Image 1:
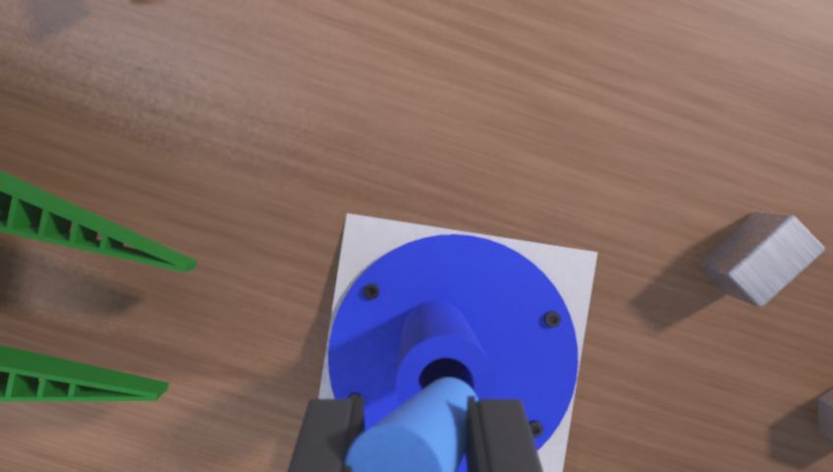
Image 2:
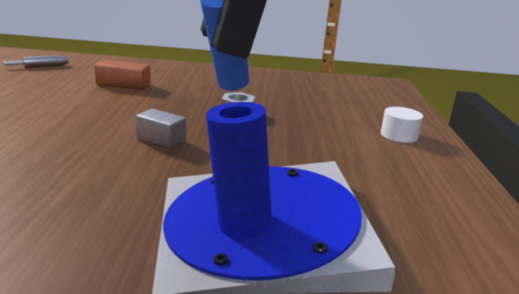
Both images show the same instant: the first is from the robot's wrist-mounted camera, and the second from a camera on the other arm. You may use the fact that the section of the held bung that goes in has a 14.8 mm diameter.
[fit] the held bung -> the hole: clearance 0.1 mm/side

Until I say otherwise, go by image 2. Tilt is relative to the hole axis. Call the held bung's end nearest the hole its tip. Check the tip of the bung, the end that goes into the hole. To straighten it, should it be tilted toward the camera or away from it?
Toward the camera
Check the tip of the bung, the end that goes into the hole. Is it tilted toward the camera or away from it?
Away from it
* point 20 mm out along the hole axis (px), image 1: x=452, y=418
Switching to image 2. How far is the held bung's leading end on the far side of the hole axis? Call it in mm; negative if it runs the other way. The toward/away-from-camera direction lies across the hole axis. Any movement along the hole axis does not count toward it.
0.0
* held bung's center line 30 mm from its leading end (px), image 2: x=223, y=17
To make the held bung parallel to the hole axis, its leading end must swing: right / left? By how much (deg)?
left, 3°
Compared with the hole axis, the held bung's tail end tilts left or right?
left
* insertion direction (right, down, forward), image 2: [0.06, 0.91, 0.42]
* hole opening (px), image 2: x=235, y=111
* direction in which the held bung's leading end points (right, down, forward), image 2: [0.09, 0.72, 0.68]
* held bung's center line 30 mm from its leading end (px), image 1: x=410, y=458
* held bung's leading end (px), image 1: x=450, y=408
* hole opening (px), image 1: x=445, y=385
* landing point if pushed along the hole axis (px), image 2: x=236, y=111
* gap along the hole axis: 14.1 mm
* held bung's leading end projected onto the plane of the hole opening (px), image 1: x=446, y=386
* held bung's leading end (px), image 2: x=233, y=81
